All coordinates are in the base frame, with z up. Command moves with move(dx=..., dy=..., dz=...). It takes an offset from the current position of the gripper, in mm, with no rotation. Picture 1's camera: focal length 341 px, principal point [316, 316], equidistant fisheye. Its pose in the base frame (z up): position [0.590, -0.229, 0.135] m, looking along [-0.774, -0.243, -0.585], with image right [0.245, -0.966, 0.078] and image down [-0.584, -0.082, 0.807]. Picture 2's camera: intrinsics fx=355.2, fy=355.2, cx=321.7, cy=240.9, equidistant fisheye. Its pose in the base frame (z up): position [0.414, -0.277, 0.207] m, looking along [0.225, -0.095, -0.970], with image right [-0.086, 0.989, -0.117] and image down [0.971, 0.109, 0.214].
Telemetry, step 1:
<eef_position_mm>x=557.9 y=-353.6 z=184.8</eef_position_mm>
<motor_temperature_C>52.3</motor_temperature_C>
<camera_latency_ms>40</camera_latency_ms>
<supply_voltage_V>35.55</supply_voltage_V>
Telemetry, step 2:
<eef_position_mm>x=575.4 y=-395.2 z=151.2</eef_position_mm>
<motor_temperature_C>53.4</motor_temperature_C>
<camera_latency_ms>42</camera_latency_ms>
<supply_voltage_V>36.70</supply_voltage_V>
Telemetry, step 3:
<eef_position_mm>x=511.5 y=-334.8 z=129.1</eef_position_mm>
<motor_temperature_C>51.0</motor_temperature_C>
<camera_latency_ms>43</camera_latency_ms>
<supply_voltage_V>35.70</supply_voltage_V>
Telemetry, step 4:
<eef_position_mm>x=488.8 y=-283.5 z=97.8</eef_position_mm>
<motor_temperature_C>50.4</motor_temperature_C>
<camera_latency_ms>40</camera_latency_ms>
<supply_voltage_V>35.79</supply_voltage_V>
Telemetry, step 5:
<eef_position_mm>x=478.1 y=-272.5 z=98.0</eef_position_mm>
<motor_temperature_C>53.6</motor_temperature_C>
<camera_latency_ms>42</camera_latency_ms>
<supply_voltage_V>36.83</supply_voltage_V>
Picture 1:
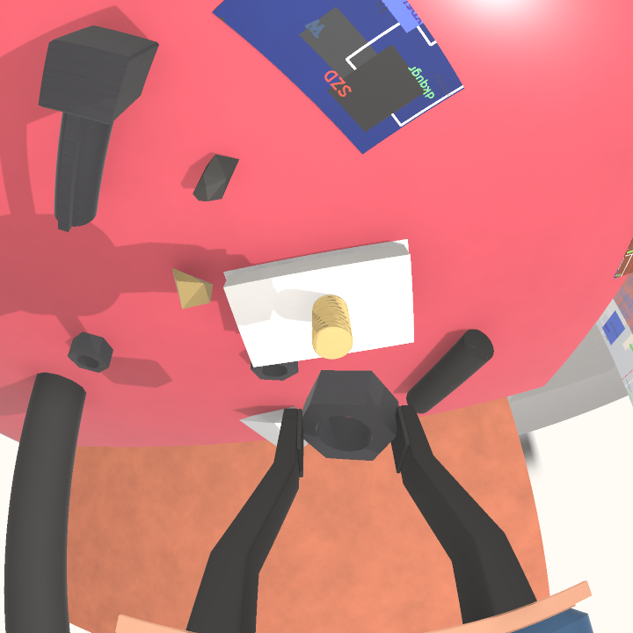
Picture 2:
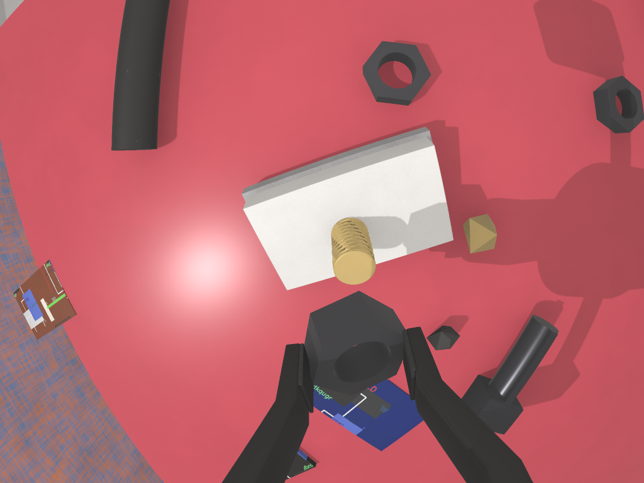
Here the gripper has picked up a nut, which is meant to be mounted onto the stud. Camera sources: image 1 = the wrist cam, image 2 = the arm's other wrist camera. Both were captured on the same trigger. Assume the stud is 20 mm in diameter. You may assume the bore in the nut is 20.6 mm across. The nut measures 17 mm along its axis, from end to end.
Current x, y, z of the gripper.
x=478.1 y=-272.5 z=98.0
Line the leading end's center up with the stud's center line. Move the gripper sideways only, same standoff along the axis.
move(dx=-1.3, dy=5.3, dz=-0.4)
